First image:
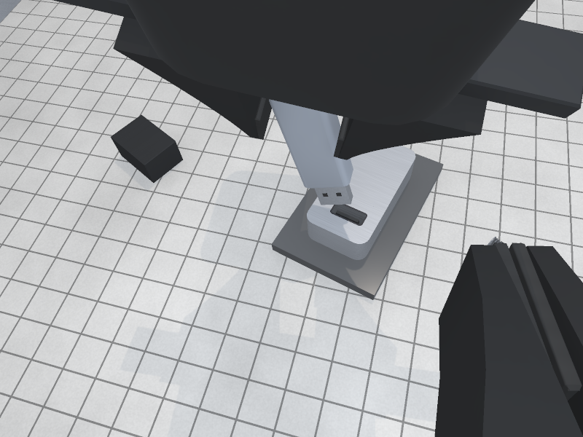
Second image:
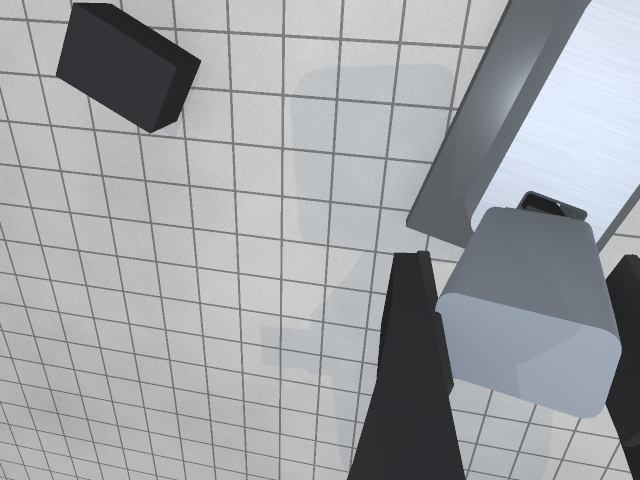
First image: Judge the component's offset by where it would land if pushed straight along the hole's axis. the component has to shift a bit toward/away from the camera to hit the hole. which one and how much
toward, 1 mm
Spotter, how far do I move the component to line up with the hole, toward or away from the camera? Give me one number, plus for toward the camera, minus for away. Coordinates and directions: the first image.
+1 mm
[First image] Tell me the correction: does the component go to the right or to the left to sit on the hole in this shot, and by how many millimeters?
To the right, 5 millimeters
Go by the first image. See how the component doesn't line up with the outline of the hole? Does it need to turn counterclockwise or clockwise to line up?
clockwise
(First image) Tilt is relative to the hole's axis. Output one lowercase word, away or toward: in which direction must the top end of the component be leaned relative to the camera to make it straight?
toward
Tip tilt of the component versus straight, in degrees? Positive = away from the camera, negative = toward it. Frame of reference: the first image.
-10°
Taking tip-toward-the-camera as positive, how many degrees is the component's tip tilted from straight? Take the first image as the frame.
10 degrees
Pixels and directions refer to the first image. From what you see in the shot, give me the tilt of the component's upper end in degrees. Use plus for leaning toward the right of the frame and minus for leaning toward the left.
-15°
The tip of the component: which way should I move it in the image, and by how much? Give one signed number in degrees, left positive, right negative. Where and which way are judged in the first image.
15°
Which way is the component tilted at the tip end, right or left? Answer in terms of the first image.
Right
